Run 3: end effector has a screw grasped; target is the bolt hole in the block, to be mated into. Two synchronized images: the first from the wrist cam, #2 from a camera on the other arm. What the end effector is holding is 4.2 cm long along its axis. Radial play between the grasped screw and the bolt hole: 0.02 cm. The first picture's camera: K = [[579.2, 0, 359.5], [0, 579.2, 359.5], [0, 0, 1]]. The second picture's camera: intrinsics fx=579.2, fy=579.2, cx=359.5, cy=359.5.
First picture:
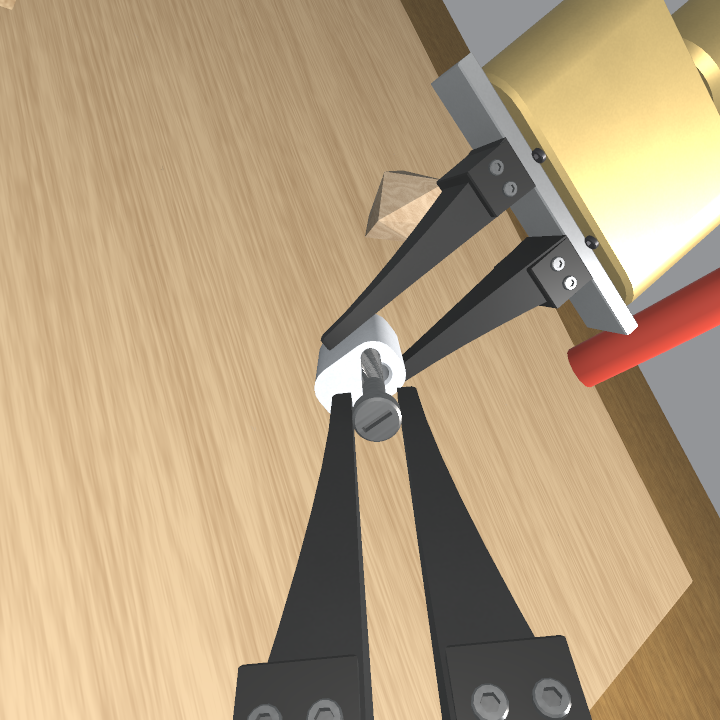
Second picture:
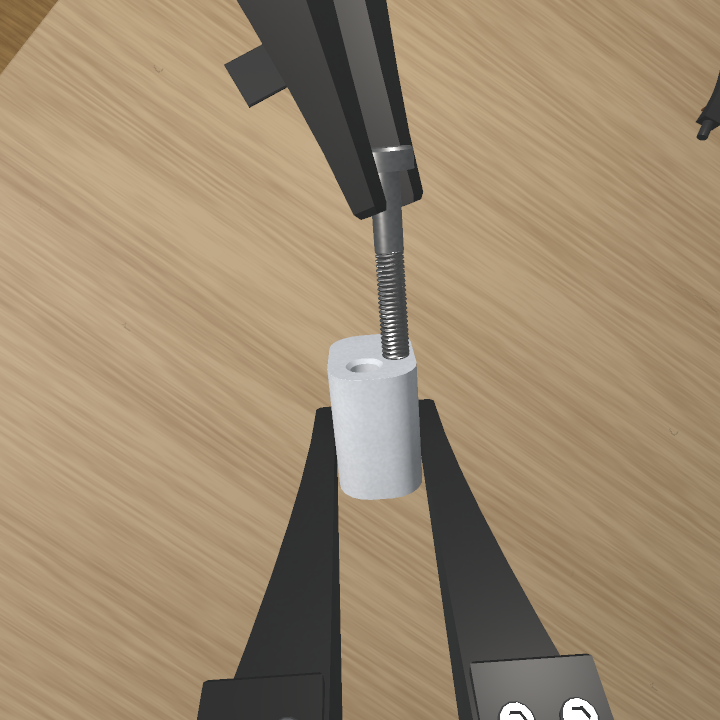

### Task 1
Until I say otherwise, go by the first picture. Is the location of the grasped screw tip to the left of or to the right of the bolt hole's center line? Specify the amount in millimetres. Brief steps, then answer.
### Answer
Tip at (370, 357), bolt hole at (378, 374)
Gap along the axis ≈ 2.5 mm
Pushed straight in, it lands at (370, 354)
Its miss has a component of 6.2 px to the left
Scale that way ≈ 3.32 px/mm
Offset = 6.2 / 3.32 = 1.9 mm
So: Left, 1.9 mm
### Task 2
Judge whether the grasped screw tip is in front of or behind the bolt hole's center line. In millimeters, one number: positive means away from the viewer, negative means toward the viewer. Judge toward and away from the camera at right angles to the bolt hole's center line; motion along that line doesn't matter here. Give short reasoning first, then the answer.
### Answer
The first picture: tip at (370, 357), bolt hole at (378, 374)
The second picture: tip at (395, 355), bolt hole at (364, 365)
Let g be the gap along the axis, d the offset away from the first picture's camera, and s the offset to the right in the first picture
s ≈ -1.9 mm
In the first picture it looks -5.4 mm out along the axis: 0.38 g + 0.92 d + 0.01 s = -5.4
In the second picture it looks 1.6 mm out along the axis: 0.93 g + 0.19 d - 0.32 s = 1.6
Solving: g = 2.5 mm, d = -6.9 mm
So: -6.9
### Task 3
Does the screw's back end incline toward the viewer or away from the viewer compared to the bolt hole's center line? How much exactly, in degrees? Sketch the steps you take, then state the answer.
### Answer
If it were straight, the screw would be seen about 21° from end-on
It's seen about 21° from end-on
Its back end leans 21 - 21 = 0°
So: 0 degrees
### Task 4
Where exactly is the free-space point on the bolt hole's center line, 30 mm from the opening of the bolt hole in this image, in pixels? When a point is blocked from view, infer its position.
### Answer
(384, 419)
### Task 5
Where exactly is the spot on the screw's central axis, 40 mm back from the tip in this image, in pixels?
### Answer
(376, 418)
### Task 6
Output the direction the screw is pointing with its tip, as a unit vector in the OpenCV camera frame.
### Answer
[-0.02, -0.36, 0.93]
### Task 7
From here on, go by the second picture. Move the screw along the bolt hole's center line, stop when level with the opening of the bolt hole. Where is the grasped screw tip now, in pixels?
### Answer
(396, 365)
